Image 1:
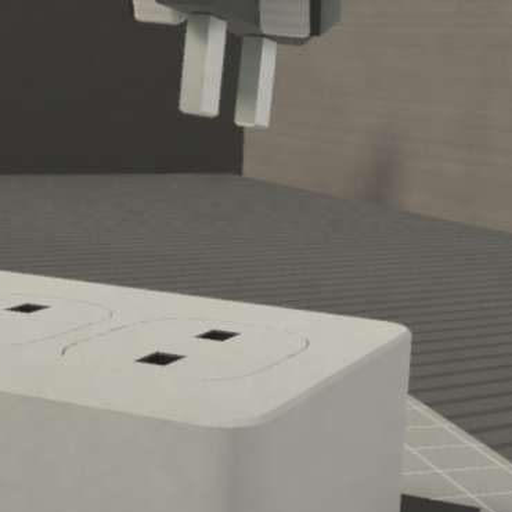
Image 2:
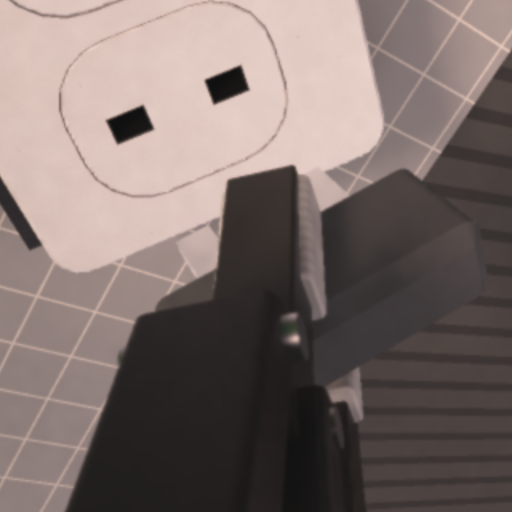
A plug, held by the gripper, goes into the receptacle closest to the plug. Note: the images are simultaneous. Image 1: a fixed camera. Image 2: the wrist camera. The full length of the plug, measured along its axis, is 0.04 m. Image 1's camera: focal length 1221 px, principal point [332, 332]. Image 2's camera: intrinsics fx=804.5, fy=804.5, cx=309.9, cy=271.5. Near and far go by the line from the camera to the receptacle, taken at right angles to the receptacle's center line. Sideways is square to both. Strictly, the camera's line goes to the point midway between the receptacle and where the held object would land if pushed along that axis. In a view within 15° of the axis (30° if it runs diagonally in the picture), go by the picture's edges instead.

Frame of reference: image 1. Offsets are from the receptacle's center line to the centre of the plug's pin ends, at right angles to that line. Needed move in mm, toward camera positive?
0.7 mm

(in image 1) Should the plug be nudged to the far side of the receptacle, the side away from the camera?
No

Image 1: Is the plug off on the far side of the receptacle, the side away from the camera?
Yes

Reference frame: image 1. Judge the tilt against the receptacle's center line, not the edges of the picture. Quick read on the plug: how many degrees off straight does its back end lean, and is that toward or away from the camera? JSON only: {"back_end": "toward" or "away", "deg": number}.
{"back_end": "away", "deg": 6}

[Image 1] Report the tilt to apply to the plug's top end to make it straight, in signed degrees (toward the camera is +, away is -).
+6°

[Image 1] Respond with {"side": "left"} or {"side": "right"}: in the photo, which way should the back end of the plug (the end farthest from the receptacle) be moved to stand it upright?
{"side": "left"}

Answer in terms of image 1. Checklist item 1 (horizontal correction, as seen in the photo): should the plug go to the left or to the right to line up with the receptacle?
Left
